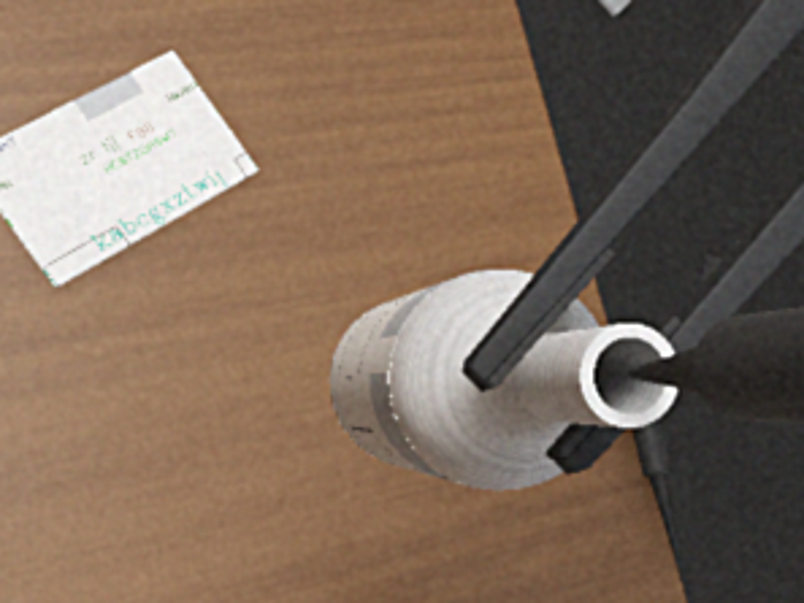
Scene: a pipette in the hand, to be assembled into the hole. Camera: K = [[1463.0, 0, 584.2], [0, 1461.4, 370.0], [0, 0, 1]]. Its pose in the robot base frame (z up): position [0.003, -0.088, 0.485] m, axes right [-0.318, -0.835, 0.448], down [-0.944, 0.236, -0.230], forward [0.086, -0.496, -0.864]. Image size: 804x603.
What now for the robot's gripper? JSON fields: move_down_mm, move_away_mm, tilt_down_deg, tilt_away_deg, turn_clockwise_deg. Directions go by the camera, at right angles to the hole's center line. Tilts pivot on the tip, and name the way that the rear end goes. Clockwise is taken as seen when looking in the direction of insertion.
{"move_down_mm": 0.3, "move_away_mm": 0.0, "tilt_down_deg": 0, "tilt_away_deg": 0, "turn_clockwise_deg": 0}
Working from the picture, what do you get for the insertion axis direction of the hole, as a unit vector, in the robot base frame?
[0.16, -0.23, -0.96]
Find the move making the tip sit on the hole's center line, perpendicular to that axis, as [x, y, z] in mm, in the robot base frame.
[-0.3, 0.1, -0.1]
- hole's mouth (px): (630, 375)
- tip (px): (633, 373)
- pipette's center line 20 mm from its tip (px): (690, 370)
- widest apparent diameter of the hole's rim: 78 px
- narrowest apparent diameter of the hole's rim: 74 px
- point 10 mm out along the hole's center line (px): (656, 374)
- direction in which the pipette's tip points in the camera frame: [-0.29, 0.02, 0.96]
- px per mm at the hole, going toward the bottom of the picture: 7.8
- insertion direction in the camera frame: [-0.29, 0.01, 0.96]
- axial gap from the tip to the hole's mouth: 1.3 mm
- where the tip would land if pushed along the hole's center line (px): (630, 373)
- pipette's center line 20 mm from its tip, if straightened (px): (691, 370)
